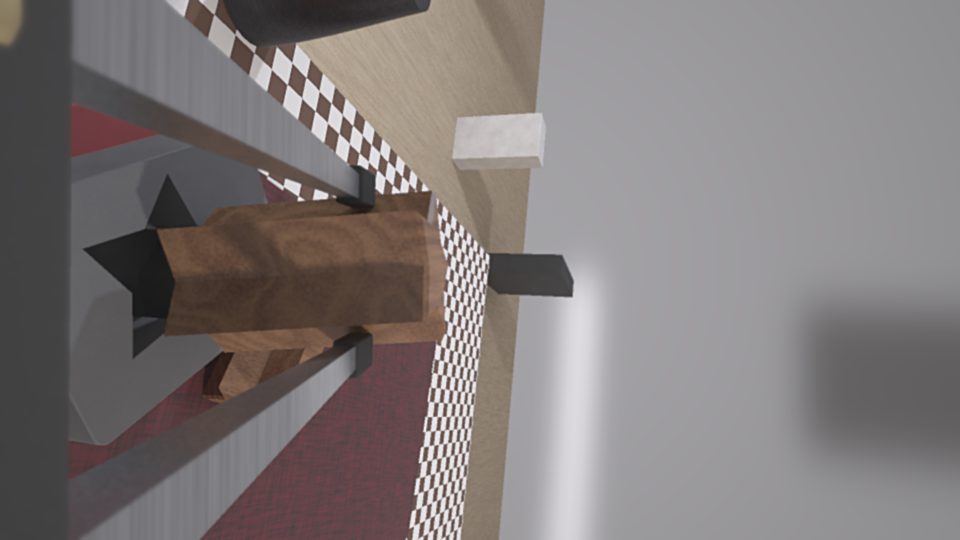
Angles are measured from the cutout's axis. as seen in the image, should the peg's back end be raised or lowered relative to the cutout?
it should be lowered.

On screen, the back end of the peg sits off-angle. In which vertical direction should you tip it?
Down

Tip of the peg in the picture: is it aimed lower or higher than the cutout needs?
lower

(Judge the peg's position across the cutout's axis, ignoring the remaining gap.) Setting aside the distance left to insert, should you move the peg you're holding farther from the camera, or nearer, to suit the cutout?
Nearer

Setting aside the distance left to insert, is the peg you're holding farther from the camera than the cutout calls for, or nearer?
Farther

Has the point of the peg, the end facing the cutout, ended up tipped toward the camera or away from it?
Toward the camera

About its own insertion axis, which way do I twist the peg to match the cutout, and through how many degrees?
Counterclockwise, through 25 degrees.

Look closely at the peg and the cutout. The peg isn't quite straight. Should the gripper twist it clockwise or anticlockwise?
anticlockwise

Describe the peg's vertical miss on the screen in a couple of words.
Too far down

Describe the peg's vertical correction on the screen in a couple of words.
Move it up

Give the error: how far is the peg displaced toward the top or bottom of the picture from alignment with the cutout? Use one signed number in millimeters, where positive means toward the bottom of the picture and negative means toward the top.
+3.1 mm
